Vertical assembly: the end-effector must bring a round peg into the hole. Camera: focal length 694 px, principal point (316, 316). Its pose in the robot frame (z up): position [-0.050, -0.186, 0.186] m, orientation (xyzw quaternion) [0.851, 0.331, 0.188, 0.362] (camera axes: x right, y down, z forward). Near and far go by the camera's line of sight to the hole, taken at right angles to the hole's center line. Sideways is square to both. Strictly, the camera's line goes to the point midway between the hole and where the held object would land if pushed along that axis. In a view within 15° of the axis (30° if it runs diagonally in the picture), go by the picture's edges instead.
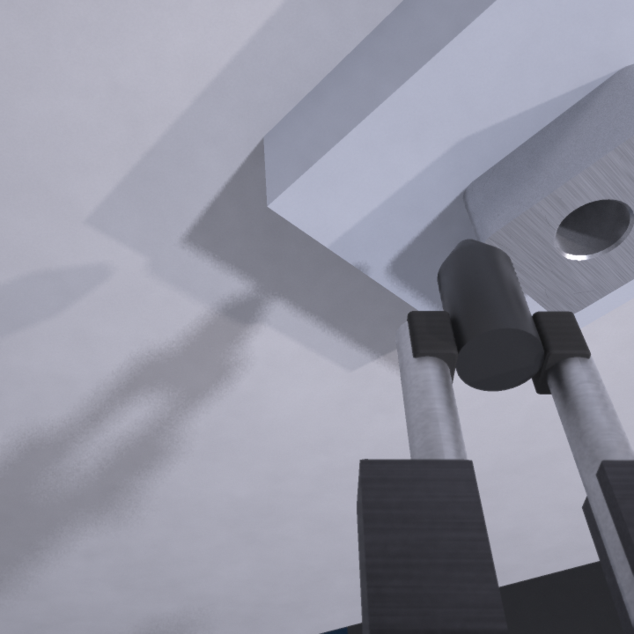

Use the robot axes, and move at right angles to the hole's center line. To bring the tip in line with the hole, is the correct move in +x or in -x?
+x
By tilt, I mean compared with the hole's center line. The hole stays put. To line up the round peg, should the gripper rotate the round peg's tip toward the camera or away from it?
Rotate the tip 9° toward the camera.
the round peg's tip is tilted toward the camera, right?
no
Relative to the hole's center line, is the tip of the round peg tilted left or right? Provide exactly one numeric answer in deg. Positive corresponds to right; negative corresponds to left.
0
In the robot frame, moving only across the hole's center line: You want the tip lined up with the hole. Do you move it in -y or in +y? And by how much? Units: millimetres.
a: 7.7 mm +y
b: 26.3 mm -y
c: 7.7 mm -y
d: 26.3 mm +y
d
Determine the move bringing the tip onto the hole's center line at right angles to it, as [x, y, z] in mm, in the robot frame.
[26.4, 26.3, 0.0]
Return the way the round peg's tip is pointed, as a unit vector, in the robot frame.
[0.15, -0.04, -0.99]
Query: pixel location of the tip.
(467, 249)
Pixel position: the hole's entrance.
(593, 230)
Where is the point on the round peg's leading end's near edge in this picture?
(463, 240)
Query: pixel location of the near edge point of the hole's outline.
(585, 206)
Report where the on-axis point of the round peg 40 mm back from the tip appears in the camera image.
(495, 348)
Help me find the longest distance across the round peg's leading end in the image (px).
27 px
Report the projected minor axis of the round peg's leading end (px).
21 px
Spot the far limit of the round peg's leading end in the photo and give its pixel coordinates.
(472, 259)
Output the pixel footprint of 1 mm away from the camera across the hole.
2.4
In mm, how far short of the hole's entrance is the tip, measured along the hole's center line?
4.7 mm
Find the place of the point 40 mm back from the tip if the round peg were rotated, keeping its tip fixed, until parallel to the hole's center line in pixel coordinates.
(505, 363)
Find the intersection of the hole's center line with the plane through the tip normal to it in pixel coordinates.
(599, 241)
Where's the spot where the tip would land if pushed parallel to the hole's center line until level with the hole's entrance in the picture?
(464, 238)
